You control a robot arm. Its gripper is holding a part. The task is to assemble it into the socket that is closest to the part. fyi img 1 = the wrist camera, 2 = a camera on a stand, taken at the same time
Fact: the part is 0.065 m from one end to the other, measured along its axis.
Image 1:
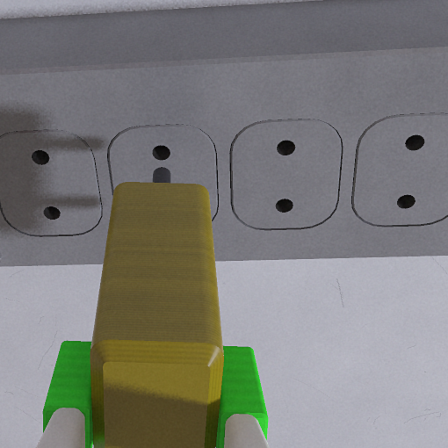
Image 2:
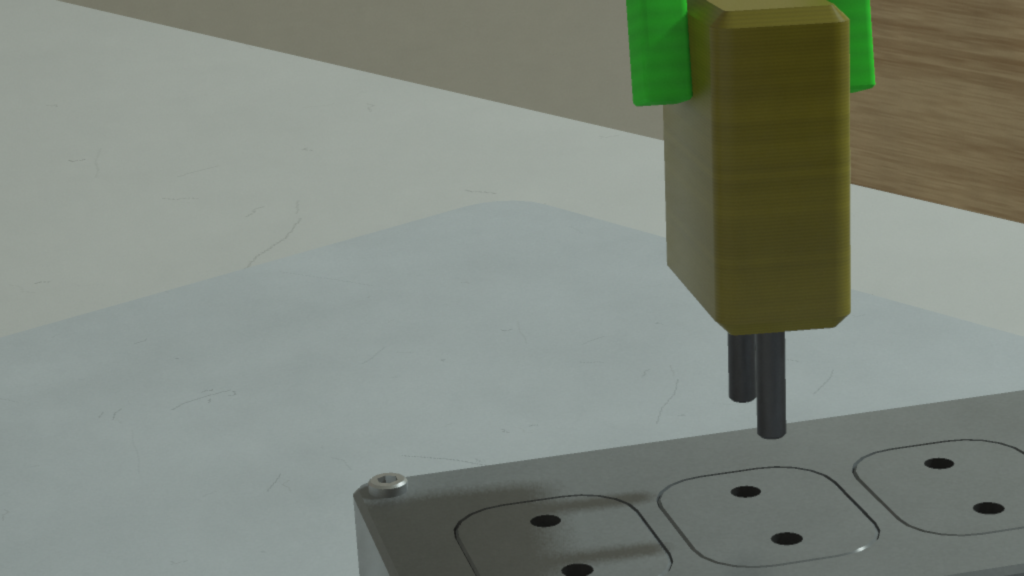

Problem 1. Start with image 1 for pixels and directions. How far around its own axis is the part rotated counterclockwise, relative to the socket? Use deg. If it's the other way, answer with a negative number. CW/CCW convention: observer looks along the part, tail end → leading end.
-6
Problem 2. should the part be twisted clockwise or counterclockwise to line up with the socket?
counterclockwise
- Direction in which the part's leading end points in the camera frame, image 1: [0.03, -0.45, 0.89]
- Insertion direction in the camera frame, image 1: [0.05, -0.51, 0.86]
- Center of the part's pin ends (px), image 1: (161,206)
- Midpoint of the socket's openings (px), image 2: (765,514)
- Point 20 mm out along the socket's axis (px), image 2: (763,392)
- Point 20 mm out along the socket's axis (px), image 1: (160,231)
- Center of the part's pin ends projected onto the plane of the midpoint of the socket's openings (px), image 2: (758,506)
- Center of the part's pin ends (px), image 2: (756,417)
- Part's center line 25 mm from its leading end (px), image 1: (159,274)
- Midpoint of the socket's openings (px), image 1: (163,181)
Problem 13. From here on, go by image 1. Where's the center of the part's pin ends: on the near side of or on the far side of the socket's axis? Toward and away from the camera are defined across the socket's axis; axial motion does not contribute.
Near side
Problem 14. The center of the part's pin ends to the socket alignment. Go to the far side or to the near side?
Far side
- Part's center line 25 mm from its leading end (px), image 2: (754,258)
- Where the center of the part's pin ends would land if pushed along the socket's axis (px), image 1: (163,171)
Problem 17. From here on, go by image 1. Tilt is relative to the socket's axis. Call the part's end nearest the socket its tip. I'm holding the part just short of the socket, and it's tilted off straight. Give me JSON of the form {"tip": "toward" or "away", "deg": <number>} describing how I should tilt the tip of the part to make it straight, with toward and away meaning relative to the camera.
{"tip": "toward", "deg": 4}
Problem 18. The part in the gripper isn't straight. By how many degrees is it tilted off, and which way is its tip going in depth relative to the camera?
4°, tip away from the camera
